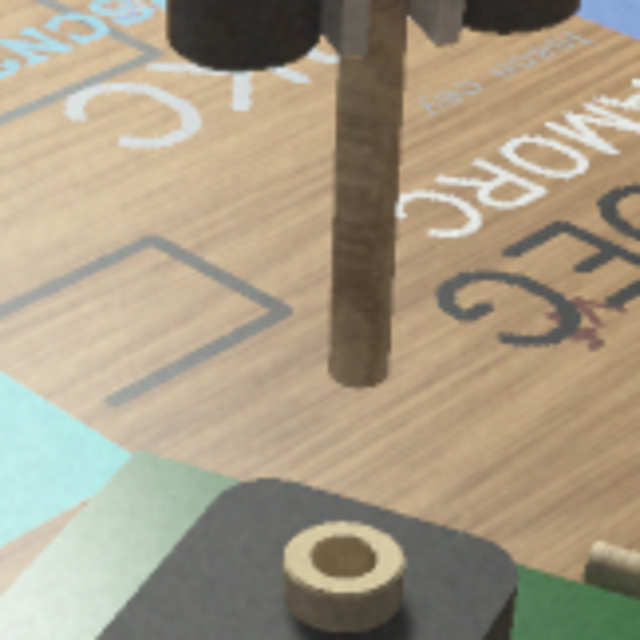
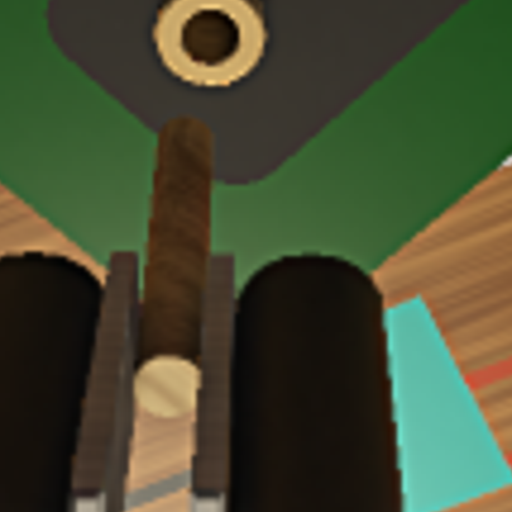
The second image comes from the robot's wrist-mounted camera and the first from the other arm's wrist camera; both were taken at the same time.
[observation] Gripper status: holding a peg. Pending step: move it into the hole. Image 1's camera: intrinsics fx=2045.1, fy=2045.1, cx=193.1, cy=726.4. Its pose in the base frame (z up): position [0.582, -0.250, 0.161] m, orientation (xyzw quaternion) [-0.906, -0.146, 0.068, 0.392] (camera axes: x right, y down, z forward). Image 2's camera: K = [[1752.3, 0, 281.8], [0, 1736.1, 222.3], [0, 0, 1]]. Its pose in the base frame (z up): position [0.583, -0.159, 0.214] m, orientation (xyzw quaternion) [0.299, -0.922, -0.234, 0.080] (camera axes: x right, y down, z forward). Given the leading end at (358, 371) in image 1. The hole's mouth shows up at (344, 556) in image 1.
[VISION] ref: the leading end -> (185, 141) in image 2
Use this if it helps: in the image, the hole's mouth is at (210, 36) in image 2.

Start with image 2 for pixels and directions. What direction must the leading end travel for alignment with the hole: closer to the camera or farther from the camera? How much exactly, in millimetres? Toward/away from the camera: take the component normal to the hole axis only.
3.9 mm closer

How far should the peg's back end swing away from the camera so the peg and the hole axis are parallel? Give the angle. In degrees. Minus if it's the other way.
0

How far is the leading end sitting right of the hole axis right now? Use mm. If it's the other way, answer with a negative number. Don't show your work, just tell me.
-1.7

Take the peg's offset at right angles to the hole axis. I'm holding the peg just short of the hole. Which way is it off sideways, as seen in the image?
Left.
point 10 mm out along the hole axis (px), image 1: (348, 474)
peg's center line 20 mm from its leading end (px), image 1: (366, 176)
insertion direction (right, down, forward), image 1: [0.01, 0.73, 0.68]
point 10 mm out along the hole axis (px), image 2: (207, 73)
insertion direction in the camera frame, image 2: [-0.01, -0.48, 0.88]
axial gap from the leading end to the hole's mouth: 18.7 mm
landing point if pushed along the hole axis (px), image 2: (192, 67)
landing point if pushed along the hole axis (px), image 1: (350, 530)

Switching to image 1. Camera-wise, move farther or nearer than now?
Nearer

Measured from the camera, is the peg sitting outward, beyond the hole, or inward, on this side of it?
Outward
